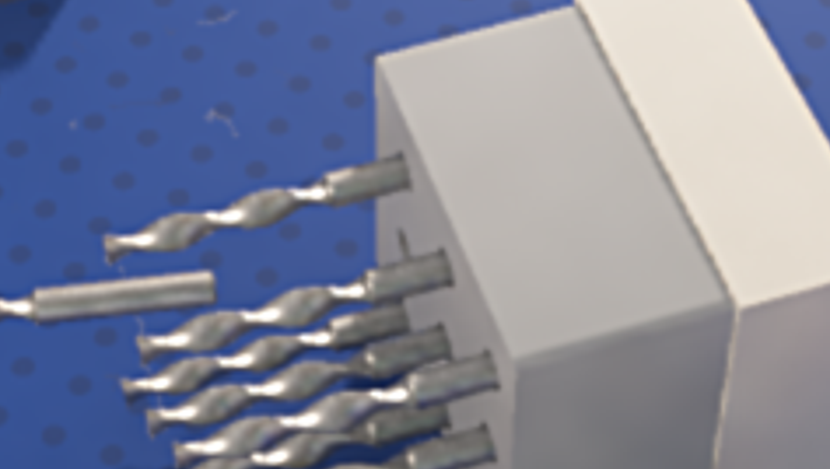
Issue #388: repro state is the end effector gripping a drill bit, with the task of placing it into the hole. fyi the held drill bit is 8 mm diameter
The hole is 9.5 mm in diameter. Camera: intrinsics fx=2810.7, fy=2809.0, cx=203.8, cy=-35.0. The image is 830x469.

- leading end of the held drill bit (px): (214, 288)
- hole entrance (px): (404, 246)
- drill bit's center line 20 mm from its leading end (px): (126, 297)
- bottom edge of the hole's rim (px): (410, 266)
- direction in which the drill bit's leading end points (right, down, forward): [0.99, -0.10, 0.09]
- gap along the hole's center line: 45.3 mm
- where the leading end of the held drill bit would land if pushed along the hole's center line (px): (404, 236)
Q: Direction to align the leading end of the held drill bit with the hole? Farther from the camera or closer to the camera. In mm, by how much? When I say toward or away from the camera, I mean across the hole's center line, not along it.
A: Hard to tell from this view: somewhere between 7.0 mm closer and 11.0 mm farther. A closer look or another angle would help.
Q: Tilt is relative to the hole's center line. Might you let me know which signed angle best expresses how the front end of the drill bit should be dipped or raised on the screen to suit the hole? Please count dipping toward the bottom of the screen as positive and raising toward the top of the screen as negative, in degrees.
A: -8.9°
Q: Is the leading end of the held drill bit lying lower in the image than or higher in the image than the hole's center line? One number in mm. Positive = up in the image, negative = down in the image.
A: 2.2
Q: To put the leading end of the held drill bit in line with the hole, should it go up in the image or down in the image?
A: down
